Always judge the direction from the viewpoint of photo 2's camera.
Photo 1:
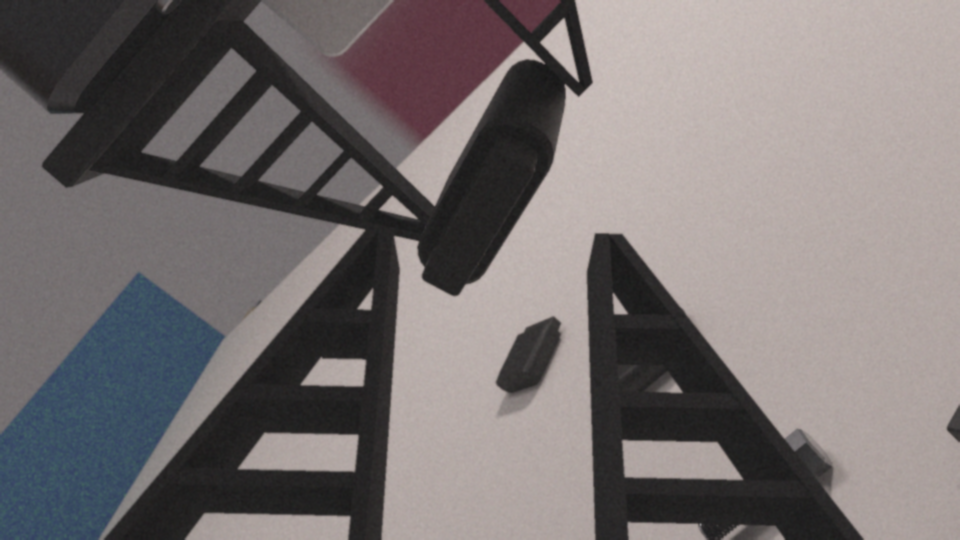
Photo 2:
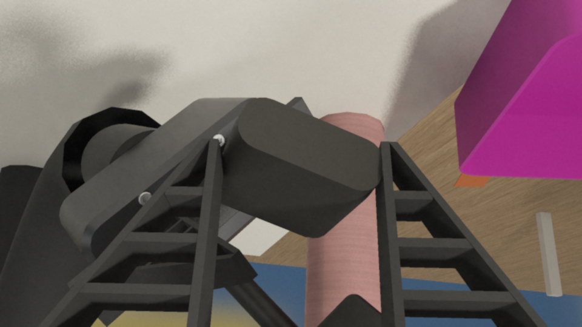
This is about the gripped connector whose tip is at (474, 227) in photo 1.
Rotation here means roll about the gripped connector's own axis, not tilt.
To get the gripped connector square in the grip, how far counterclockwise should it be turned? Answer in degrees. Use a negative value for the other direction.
+16
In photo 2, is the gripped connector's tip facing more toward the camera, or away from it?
Away
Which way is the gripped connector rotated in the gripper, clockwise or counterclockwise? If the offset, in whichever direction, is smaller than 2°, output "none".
Clockwise
